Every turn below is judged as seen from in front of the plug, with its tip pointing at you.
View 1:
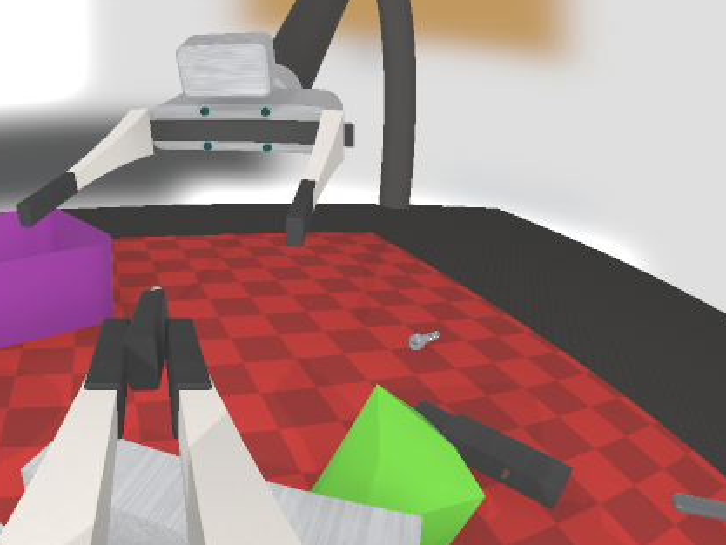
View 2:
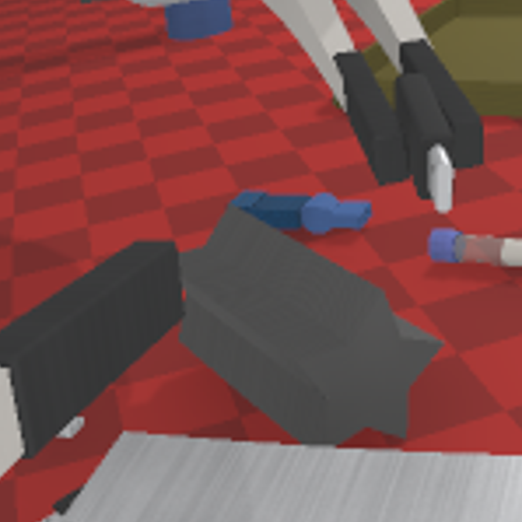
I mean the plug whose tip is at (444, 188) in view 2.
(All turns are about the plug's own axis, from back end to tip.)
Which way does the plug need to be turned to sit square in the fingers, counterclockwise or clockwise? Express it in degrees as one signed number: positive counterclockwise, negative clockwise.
7
